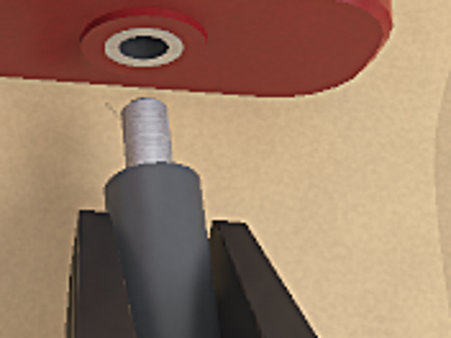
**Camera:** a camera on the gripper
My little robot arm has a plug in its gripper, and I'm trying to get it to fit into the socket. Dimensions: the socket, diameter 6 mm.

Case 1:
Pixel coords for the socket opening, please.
(143, 47)
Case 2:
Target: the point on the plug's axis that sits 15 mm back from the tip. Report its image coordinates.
(155, 216)
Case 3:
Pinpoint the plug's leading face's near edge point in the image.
(143, 97)
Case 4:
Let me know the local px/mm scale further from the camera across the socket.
4.0
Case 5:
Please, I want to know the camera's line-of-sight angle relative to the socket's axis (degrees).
61
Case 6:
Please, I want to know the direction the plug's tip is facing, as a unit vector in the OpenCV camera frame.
[-0.02, -0.90, 0.44]
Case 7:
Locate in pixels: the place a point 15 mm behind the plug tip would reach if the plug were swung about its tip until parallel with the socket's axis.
(140, 223)
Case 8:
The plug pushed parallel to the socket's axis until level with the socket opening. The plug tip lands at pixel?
(144, 47)
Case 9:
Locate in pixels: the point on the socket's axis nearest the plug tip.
(142, 106)
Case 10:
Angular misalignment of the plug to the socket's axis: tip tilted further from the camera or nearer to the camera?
further
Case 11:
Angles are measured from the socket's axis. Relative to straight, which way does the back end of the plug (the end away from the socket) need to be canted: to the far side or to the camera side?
Far side
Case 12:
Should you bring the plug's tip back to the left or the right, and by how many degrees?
The right, 6°
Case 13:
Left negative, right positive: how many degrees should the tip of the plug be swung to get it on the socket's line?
6°
